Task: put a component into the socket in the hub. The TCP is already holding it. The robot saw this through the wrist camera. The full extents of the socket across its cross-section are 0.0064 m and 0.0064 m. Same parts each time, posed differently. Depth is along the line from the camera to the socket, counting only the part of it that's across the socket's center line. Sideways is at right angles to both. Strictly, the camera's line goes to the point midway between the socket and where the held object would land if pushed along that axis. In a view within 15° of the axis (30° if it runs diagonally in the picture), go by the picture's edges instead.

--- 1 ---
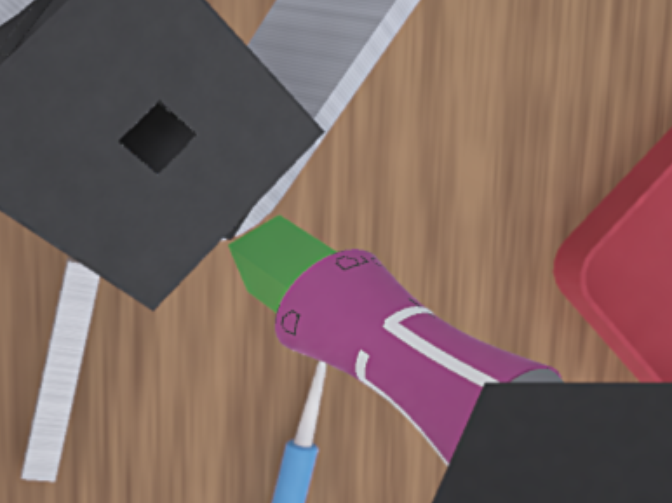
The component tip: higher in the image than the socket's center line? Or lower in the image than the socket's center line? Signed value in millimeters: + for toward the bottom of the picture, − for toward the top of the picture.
+2.0
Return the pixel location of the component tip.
x=261, y=252
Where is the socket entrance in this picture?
x=158, y=138
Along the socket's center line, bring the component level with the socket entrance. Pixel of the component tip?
x=146, y=151

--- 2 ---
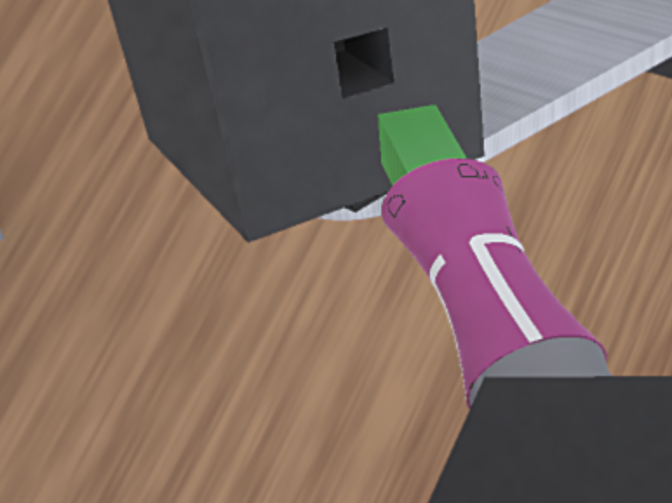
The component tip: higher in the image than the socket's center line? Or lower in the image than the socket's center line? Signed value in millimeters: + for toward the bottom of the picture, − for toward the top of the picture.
+3.5
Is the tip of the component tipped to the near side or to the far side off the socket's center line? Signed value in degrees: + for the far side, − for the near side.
+4
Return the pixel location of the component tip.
x=407, y=133
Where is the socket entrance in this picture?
x=365, y=63
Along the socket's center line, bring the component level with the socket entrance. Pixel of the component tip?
x=358, y=98

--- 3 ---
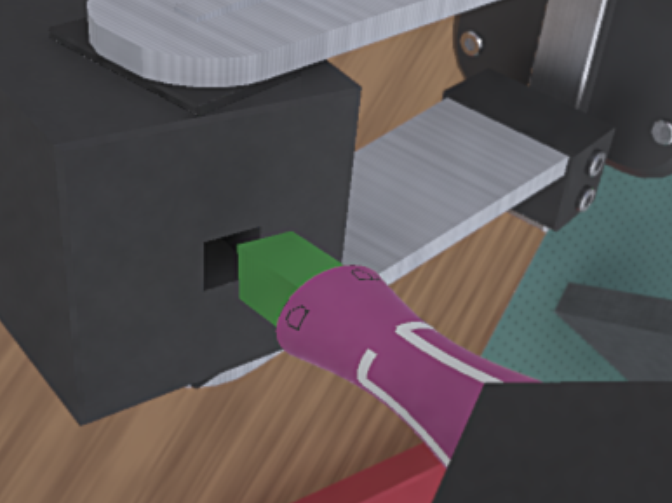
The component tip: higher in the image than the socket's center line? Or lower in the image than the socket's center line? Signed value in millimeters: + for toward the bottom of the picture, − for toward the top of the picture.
-1.9
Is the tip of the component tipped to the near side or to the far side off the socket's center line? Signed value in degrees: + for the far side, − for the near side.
+8
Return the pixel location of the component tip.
x=264, y=263
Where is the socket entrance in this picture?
x=232, y=259
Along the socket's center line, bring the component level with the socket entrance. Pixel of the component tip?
x=229, y=229

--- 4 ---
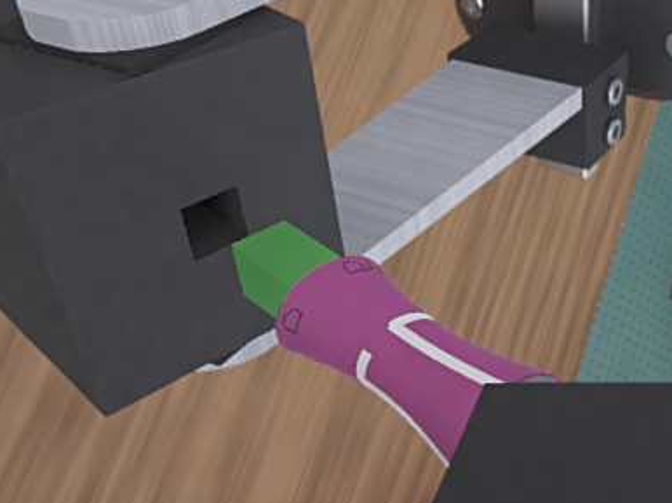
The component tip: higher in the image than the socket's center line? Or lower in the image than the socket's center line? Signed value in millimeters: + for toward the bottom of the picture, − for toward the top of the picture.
0.0
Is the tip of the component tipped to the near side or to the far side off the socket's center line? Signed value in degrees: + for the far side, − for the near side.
0
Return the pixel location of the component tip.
x=262, y=256
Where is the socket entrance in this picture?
x=216, y=223
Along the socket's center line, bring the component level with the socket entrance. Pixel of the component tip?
x=216, y=223

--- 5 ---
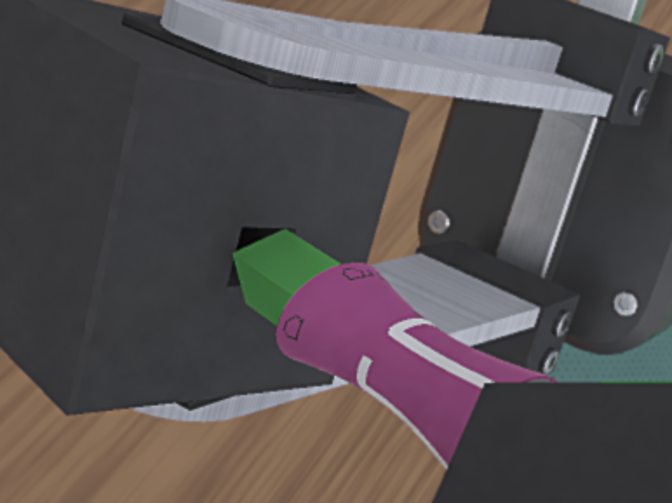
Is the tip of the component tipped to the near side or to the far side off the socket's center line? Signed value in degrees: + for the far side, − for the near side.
+1
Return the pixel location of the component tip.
x=264, y=265
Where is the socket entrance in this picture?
x=262, y=257
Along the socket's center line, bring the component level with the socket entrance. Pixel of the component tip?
x=249, y=255

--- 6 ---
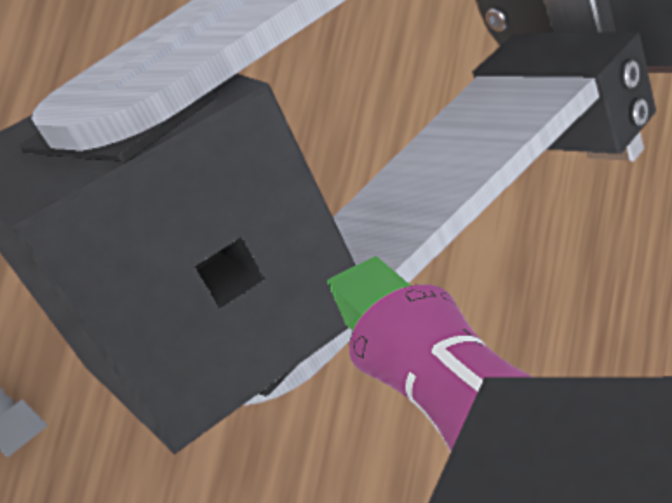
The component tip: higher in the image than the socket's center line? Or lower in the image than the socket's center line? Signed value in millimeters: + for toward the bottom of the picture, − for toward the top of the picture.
-5.8
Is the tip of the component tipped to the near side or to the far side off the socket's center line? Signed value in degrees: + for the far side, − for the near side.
+5
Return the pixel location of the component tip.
x=359, y=289
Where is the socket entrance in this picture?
x=230, y=273
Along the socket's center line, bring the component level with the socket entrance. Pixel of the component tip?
x=279, y=245

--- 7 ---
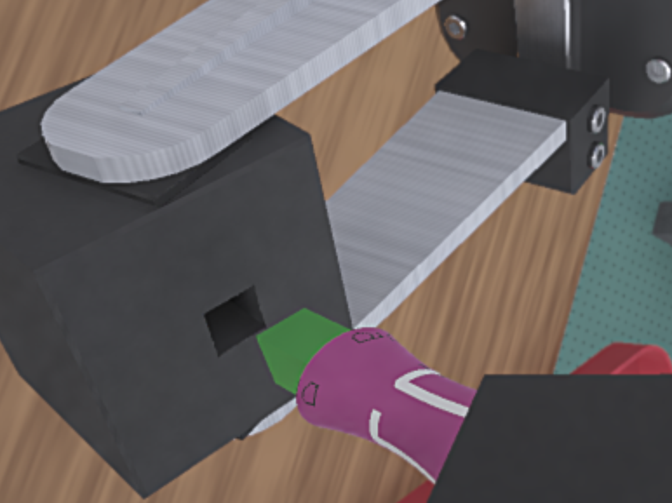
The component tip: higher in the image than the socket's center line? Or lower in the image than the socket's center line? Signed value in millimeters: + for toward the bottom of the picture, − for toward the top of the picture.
-1.4
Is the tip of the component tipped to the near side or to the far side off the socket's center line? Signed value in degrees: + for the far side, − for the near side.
+13
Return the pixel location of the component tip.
x=288, y=344
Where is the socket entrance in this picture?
x=236, y=321
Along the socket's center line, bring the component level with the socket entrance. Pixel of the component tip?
x=232, y=302

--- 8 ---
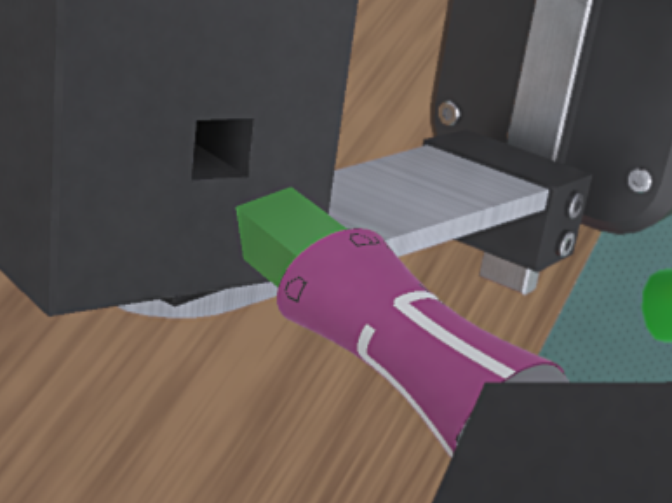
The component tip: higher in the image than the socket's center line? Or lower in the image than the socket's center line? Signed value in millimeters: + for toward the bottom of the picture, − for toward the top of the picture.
+3.8
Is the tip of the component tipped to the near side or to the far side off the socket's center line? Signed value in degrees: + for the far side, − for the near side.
-2
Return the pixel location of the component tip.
x=265, y=221
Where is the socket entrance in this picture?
x=223, y=149
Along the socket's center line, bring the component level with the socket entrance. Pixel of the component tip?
x=209, y=184
